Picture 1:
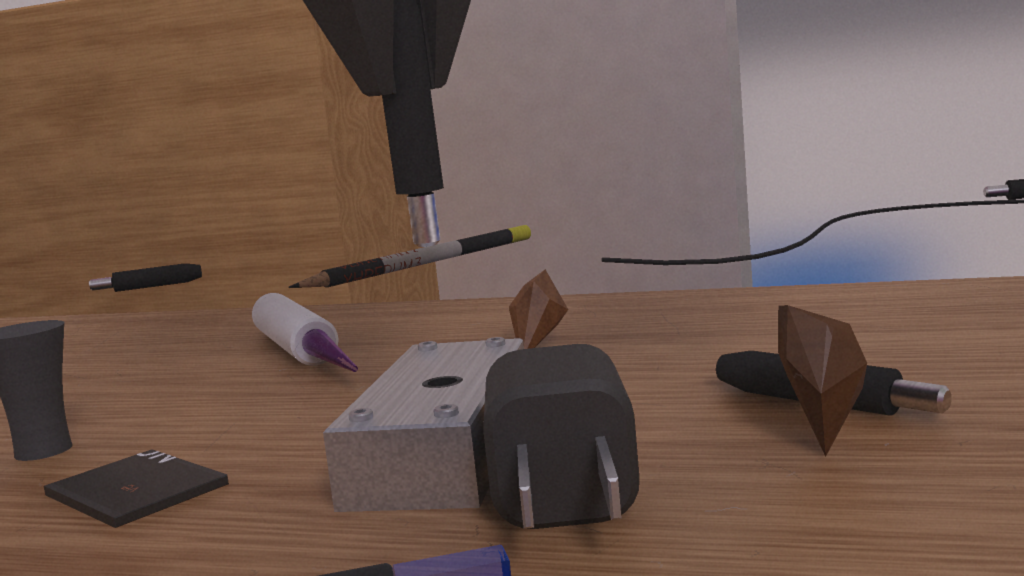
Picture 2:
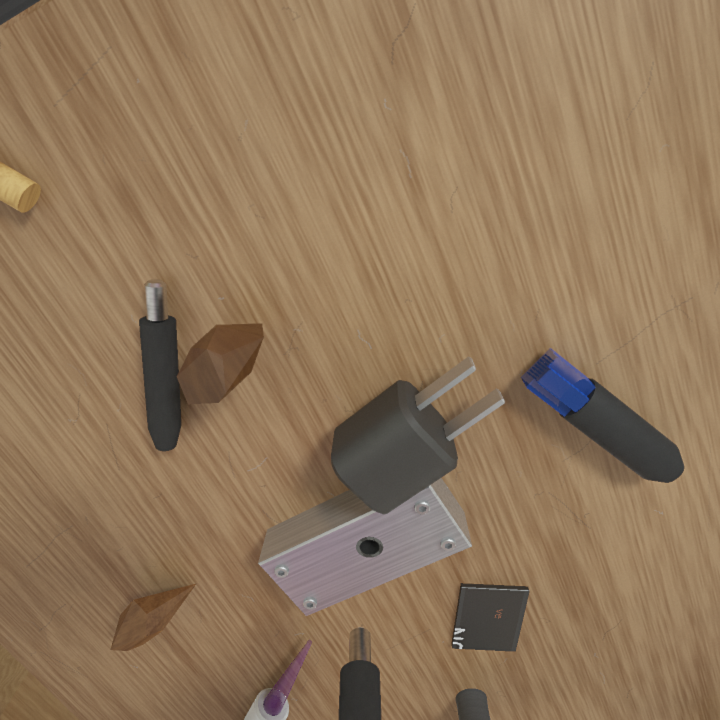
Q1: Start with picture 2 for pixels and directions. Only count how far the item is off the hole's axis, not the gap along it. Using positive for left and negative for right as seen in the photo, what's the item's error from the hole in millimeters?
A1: +2 mm
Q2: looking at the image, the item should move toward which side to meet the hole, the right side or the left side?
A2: the right side
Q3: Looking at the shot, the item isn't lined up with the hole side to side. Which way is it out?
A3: Left
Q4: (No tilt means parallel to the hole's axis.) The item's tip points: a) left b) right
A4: a
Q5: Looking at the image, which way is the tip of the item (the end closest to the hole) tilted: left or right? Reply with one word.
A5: left
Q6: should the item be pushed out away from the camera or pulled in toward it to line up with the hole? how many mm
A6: pulled in toward the camera, 2 mm
